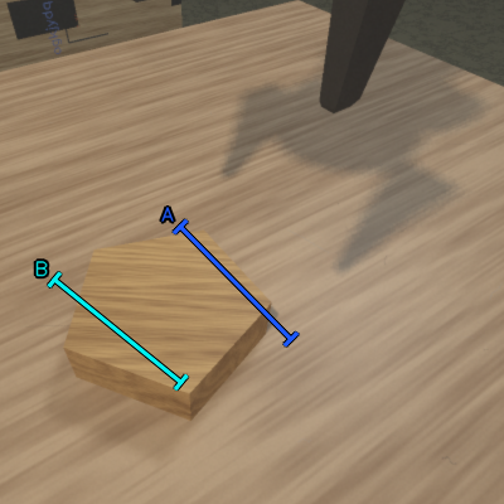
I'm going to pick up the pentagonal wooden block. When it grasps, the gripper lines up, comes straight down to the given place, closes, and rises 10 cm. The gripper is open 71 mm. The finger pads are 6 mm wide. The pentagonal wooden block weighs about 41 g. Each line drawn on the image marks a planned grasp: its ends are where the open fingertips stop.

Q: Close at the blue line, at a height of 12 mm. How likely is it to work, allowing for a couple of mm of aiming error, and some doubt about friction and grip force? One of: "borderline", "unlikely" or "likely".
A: likely
